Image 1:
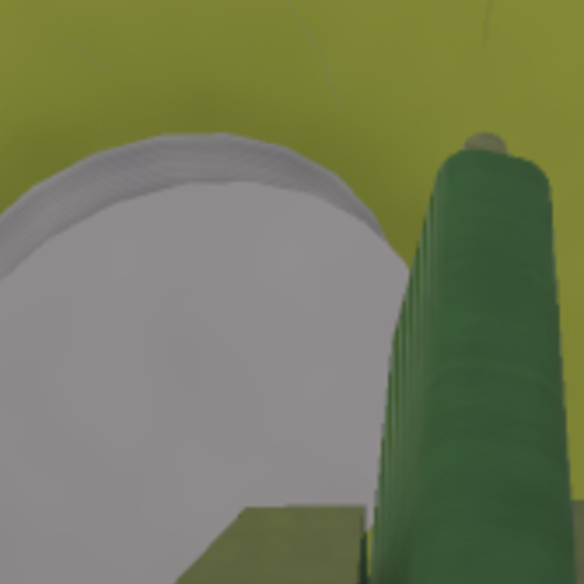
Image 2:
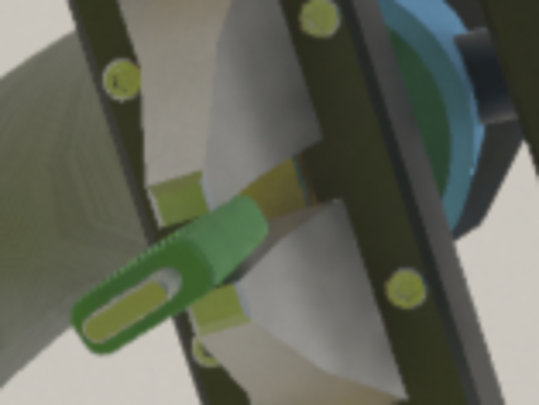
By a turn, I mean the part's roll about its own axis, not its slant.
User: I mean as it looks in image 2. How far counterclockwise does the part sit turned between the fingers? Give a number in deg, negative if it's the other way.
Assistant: +15
